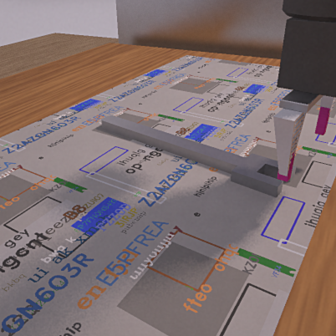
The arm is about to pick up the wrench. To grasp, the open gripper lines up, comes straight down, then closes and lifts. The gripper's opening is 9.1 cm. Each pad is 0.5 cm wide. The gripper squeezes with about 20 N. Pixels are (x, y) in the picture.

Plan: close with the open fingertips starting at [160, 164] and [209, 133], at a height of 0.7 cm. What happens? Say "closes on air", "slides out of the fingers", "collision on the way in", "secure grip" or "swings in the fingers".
secure grip
